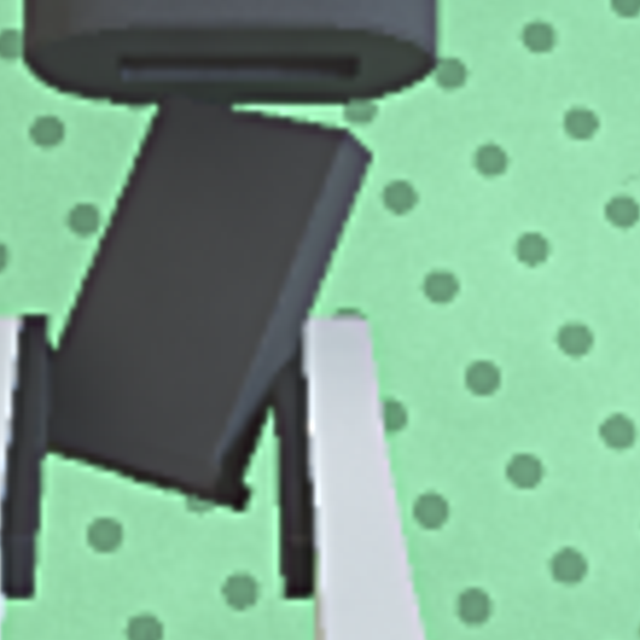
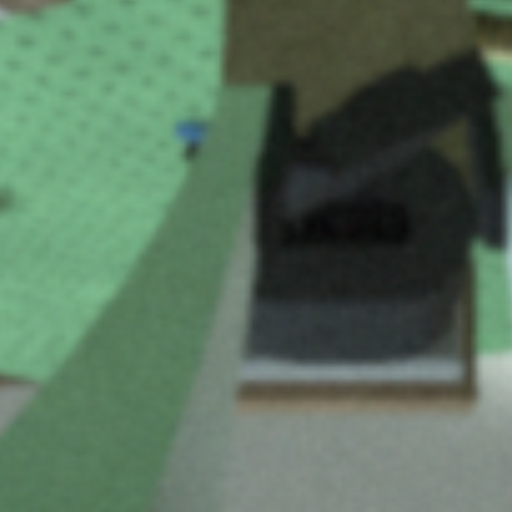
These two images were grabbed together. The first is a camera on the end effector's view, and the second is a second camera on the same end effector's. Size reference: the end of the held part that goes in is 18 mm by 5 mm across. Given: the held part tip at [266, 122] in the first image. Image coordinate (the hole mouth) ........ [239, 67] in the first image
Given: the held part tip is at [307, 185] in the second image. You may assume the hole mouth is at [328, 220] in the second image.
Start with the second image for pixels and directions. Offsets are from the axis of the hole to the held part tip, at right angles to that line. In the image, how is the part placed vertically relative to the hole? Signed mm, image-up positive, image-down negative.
+3.1 mm
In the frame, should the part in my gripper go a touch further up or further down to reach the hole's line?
down
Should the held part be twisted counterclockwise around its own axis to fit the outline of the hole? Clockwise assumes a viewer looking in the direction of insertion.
No
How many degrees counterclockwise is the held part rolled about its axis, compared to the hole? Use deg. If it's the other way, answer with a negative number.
29
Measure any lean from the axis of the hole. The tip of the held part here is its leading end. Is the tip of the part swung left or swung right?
It's swung left.
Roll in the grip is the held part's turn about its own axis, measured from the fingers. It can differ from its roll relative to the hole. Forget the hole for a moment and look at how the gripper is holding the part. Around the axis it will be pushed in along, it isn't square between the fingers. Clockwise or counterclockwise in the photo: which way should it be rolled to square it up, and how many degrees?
clockwise, 29 degrees
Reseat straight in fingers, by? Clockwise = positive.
+29°
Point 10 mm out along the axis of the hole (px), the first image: [239, 190]
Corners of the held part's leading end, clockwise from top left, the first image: [160, 90], [350, 127], [376, 155], [189, 118]
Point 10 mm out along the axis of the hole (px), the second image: [325, 197]
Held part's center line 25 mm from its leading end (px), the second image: [392, 121]
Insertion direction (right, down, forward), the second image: [0.00, 0.30, 0.95]
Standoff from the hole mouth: 3.6 mm
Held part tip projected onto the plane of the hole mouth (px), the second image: [309, 194]
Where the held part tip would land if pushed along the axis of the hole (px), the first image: [266, 79]
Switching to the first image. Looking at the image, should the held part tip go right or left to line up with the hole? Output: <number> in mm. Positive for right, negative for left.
-2.2
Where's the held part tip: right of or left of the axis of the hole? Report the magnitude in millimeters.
Right, 2.2 mm
